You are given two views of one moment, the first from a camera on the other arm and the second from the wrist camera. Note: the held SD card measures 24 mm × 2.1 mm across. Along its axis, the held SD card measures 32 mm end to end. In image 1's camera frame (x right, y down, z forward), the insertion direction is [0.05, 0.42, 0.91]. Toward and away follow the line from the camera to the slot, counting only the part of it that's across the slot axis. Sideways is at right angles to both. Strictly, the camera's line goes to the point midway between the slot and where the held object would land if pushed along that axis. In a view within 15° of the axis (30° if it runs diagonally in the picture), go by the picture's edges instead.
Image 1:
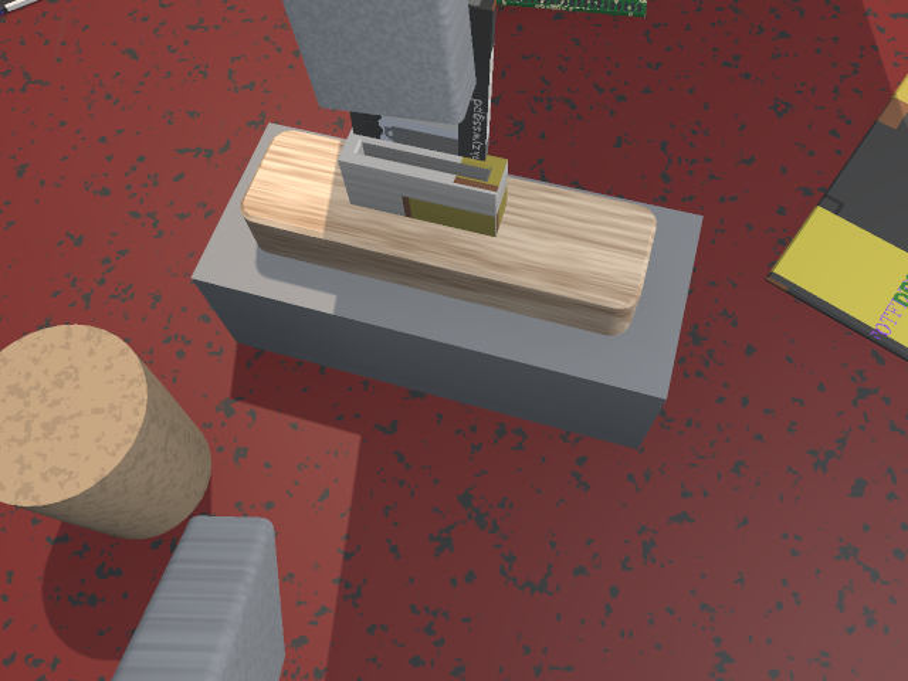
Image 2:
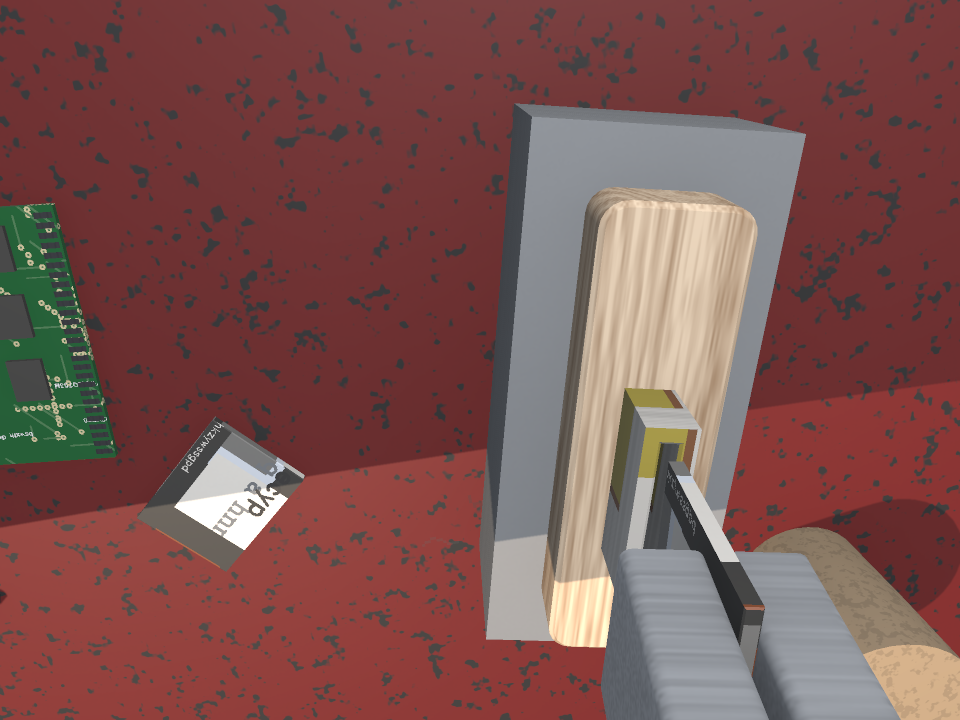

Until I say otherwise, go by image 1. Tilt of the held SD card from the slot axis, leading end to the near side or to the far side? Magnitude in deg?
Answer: Near side, 1.1 degrees
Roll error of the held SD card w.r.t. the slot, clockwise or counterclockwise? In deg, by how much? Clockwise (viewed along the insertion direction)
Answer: Counterclockwise, 1.8 degrees
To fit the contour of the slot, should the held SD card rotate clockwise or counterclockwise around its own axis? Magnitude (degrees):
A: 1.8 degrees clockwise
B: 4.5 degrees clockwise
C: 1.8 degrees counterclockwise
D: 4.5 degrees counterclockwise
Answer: A
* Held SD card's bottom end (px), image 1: (420, 143)
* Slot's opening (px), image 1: (422, 159)
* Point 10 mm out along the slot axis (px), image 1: (417, 122)
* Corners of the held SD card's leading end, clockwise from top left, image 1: (357, 125), (487, 153), (485, 162), (353, 134)
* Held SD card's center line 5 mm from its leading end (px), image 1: (419, 124)
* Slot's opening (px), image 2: (657, 519)
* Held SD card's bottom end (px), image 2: (665, 536)
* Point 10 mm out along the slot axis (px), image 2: (676, 560)
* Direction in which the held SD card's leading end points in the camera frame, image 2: [0.00, -0.33, 0.94]
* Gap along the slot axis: 4.4 mm
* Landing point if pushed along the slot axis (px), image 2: (657, 519)
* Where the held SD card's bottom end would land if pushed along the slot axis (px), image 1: (422, 159)
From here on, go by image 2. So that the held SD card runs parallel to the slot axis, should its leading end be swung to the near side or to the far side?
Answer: Near side
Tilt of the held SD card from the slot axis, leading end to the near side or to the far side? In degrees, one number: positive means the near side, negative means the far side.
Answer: -2.8
